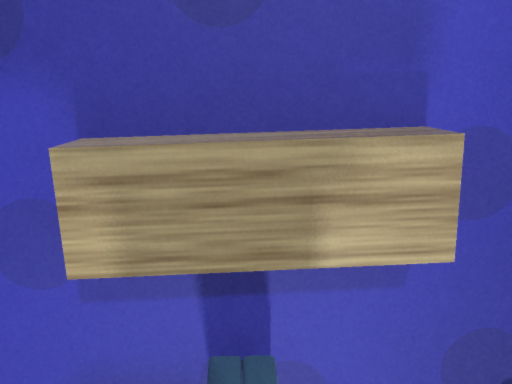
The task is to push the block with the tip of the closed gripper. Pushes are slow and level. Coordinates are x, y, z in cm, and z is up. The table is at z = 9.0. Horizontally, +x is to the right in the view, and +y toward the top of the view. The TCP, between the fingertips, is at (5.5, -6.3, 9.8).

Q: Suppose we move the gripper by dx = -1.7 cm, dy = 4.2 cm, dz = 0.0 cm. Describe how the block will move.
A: It slides, and turns clockwise by about 25° (seen from above).
